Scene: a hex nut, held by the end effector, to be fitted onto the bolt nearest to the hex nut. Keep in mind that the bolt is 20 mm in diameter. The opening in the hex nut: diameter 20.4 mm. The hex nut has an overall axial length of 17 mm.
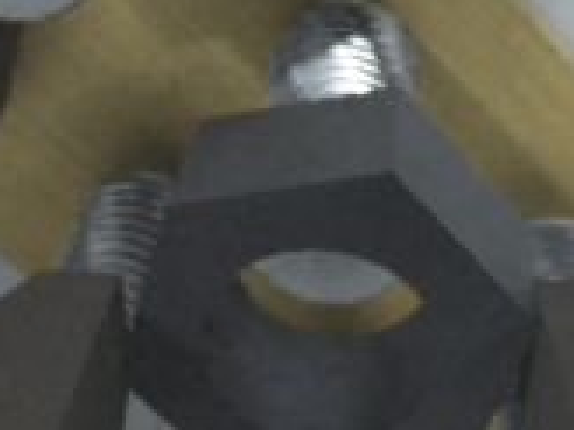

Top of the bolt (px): (332, 233)
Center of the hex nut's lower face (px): (335, 250)
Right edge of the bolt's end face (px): (416, 240)
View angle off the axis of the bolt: 33°
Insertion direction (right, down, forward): [0.08, -0.53, 0.84]
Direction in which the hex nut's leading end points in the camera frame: [0.13, -0.49, 0.86]
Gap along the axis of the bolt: 12 mm
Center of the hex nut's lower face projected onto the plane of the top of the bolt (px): (339, 188)
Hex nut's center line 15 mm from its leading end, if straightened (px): (329, 346)
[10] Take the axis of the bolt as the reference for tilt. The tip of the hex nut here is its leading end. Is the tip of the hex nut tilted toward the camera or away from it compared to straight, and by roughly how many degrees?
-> Away from the camera, 3°
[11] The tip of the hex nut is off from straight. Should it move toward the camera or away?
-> toward
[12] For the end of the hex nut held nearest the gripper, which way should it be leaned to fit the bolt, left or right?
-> right
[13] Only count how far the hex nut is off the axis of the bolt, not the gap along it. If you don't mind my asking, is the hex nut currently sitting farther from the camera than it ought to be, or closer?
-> closer
